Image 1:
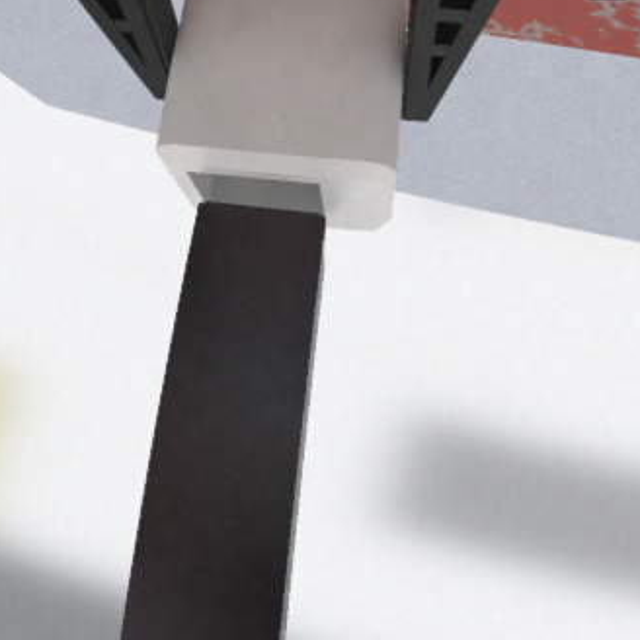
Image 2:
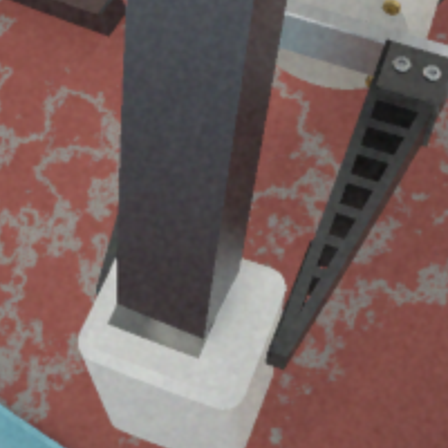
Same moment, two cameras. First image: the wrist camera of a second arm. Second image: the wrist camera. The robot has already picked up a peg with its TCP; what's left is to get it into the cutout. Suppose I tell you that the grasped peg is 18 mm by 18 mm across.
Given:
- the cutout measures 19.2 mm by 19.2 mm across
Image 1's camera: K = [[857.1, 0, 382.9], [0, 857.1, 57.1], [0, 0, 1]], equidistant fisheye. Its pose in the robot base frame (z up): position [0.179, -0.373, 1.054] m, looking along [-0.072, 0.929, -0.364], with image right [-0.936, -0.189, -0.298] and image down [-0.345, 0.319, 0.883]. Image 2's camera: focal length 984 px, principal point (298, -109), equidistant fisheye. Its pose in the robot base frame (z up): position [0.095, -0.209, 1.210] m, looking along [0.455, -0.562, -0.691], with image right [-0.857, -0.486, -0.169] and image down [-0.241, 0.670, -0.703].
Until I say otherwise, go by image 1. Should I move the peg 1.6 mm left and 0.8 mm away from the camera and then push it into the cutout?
No. Tilt the peg's back end 14° away from the camera, pivoting on its leading end. Twist it 2° counterclockwise, as seen from its back end. Then make that move, and slide it straight in.
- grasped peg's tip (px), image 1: (265, 233)
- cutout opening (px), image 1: (259, 197)
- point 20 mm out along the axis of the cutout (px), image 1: (243, 327)
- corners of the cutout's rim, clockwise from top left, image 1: (185, 171), (319, 183), (325, 219), (208, 208)
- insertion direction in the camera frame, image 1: [0.08, -0.90, 0.44]
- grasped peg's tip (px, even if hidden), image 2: (178, 290)
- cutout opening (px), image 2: (170, 300)
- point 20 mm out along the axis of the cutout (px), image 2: (165, 260)
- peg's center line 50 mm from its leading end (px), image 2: (197, 110)
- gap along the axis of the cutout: 5.7 mm
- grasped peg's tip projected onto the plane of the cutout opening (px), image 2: (179, 300)
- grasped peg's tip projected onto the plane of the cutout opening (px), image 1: (270, 197)

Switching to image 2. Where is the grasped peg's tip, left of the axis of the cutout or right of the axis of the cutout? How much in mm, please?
right, 1.7 mm

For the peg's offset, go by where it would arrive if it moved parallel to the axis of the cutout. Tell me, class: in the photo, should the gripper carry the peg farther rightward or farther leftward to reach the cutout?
It should carry it farther leftward.

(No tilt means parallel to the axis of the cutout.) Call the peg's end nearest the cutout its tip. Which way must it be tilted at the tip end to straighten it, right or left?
right
